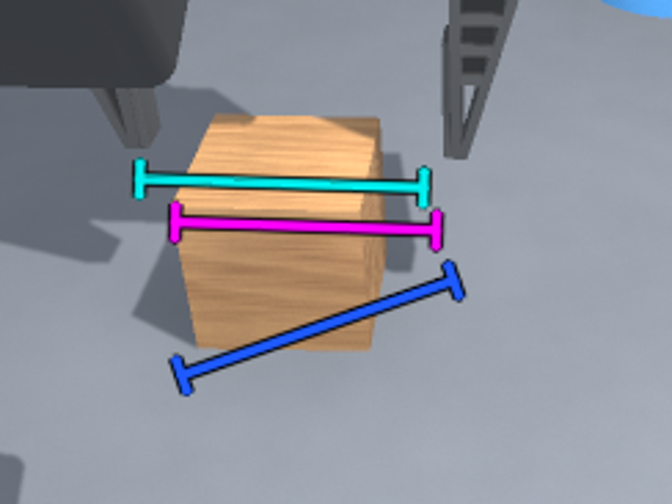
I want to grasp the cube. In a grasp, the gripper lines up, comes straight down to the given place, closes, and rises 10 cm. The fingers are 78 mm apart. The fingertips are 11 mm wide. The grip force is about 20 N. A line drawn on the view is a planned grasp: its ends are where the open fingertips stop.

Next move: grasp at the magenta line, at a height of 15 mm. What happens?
It's held firmly, and lifts cleanly.
